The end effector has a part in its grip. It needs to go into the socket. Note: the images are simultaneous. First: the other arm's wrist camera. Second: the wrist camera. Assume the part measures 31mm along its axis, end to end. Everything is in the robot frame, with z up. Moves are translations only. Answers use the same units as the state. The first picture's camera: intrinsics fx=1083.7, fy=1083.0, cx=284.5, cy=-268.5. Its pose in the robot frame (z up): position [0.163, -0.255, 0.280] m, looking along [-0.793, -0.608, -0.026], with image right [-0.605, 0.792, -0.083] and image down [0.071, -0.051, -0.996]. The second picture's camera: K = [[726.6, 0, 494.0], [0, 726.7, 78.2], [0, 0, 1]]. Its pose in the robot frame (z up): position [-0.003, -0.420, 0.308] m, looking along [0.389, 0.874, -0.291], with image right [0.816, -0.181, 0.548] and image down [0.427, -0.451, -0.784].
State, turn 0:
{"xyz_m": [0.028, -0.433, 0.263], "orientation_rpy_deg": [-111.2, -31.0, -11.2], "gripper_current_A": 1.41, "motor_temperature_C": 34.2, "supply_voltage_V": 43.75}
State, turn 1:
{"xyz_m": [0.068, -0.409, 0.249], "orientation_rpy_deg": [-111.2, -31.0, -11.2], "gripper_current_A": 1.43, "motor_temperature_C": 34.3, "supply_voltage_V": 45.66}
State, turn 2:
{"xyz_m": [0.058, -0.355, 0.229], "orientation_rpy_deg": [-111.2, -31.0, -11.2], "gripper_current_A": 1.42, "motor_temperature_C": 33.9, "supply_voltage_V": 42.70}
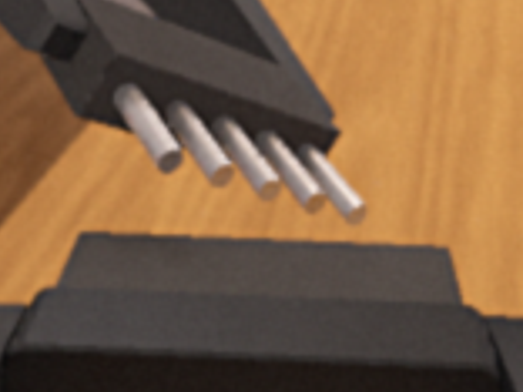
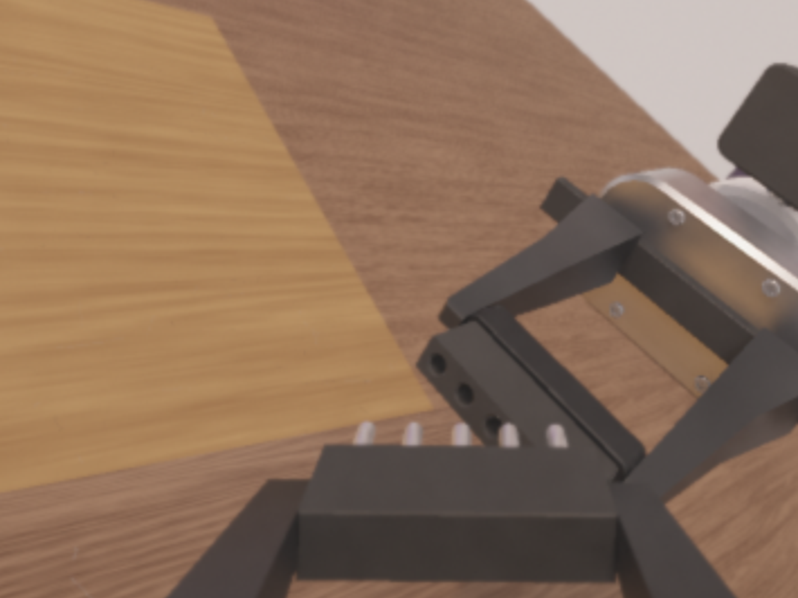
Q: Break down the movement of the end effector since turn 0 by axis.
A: [0.030, 0.078, -0.034]
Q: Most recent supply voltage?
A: 42.70 V
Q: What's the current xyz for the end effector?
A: [0.058, -0.355, 0.229]
